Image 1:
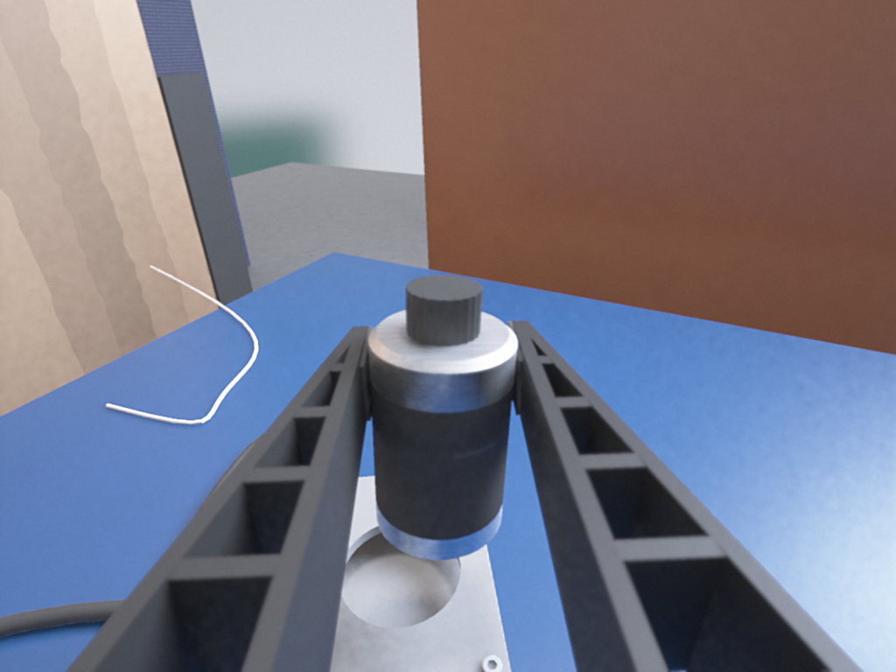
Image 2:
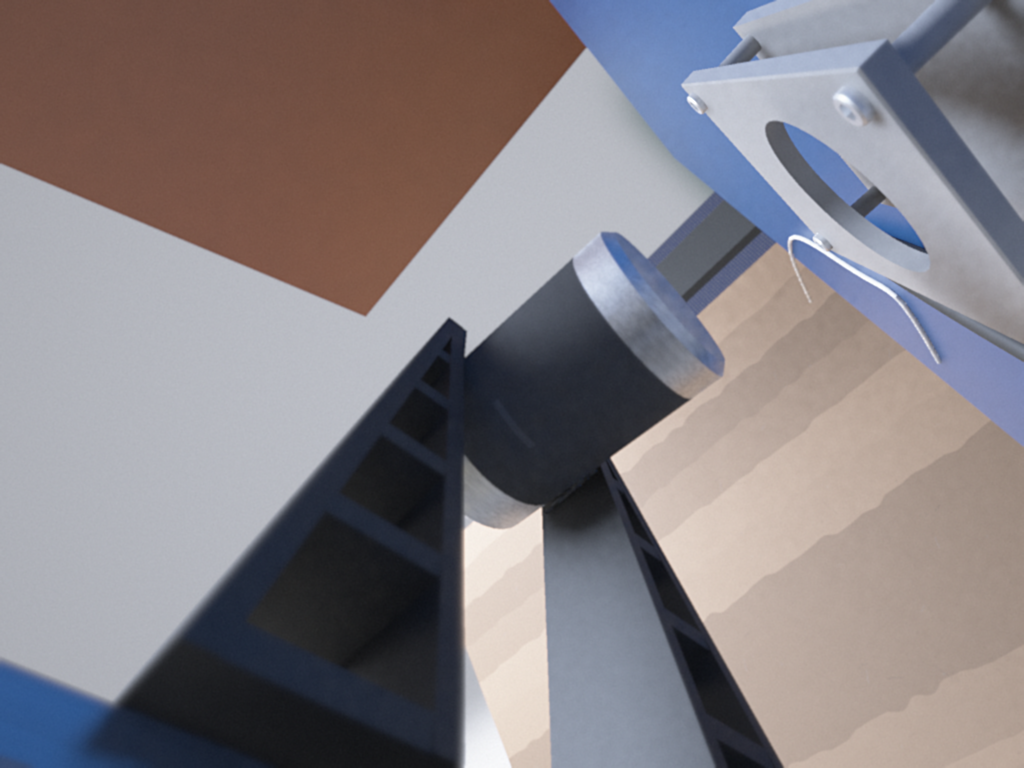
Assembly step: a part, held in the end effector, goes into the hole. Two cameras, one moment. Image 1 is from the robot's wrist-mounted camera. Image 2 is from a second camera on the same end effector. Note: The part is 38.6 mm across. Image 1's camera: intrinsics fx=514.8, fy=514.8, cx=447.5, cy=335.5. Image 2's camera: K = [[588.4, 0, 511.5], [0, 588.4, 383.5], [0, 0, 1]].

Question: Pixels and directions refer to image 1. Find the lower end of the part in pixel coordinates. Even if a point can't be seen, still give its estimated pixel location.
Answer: (439, 514)

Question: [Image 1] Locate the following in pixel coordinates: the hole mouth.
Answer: (400, 568)

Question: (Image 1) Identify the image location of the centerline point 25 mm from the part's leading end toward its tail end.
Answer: (440, 448)

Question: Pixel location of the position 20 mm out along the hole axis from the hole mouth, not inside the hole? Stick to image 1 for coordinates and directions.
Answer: (396, 530)

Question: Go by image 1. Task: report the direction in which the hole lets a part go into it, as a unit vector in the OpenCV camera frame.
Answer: [0.02, 0.87, 0.49]

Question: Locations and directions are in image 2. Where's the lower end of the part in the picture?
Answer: (670, 296)

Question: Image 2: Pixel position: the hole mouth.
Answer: (842, 197)

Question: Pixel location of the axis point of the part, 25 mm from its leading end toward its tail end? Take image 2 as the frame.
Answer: (579, 370)

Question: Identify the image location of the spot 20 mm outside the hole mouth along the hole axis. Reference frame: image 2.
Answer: (763, 268)

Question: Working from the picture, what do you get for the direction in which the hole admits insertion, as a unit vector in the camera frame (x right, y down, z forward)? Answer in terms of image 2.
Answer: [0.66, -0.67, -0.33]

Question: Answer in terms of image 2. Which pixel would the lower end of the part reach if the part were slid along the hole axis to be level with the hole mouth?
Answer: (822, 151)

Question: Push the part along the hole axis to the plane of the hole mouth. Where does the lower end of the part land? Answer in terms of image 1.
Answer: (442, 589)

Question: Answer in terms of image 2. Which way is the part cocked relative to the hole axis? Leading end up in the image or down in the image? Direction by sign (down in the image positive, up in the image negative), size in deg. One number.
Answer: 4.6

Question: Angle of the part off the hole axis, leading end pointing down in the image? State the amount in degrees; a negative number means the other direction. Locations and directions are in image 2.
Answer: 4.6

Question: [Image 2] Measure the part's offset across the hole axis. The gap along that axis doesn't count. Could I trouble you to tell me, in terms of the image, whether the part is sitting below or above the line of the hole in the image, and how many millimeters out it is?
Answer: Above, 9.2 mm

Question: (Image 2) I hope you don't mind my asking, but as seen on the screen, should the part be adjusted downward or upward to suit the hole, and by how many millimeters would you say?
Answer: Downward, 9.2 mm

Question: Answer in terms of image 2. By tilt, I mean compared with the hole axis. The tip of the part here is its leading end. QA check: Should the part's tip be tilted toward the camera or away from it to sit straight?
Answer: The tip should be tilted 2.5° away from the camera.

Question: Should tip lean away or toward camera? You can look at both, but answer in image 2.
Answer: away

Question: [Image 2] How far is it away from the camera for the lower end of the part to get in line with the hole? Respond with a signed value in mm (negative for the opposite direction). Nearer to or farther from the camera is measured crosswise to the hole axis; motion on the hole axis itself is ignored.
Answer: 14.9

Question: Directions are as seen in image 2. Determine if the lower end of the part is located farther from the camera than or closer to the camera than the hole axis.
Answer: closer

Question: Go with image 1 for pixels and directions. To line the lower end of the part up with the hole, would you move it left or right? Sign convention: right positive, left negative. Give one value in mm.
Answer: -14.2

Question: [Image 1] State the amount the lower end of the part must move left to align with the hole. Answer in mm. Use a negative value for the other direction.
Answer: 14.2
